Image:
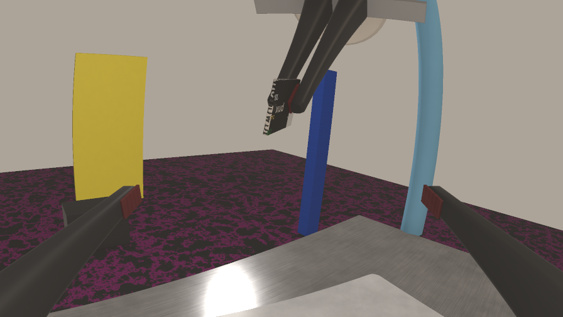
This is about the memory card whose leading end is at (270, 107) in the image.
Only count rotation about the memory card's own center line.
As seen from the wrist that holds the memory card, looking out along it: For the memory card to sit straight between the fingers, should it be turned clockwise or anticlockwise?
Clockwise
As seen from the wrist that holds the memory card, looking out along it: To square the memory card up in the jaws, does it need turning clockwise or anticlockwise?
Clockwise
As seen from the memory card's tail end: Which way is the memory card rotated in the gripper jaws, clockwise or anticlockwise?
Anticlockwise
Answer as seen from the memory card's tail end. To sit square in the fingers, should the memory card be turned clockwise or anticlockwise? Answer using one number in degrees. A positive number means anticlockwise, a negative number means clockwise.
-8
